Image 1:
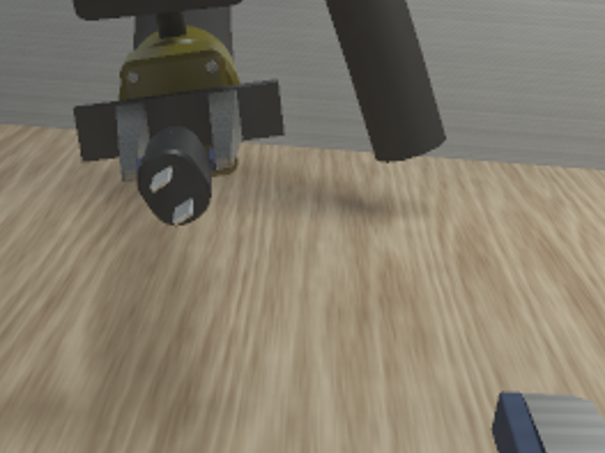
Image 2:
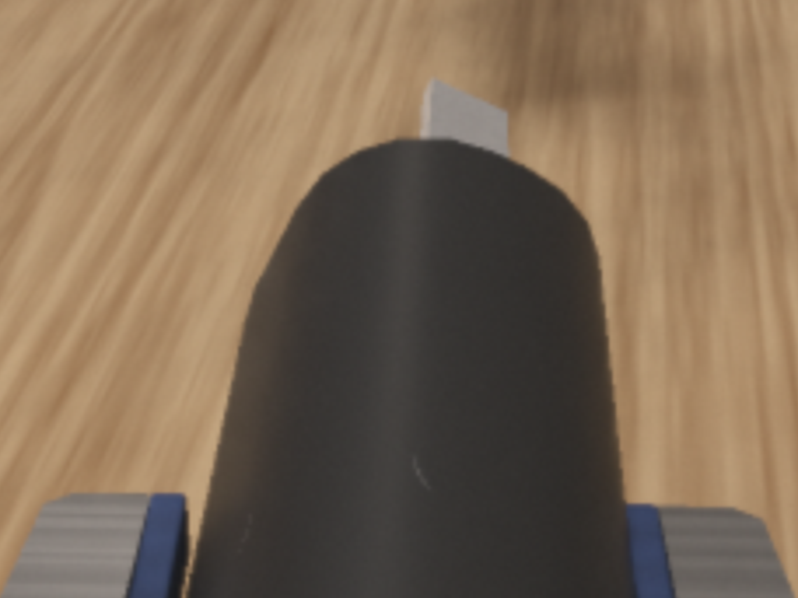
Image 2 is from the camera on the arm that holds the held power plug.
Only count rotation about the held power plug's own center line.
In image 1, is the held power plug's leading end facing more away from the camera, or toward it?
Toward

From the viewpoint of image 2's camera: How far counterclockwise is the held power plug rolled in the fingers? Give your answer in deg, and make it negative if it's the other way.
-25

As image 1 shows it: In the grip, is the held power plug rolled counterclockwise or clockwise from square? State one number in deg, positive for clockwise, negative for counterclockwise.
-25
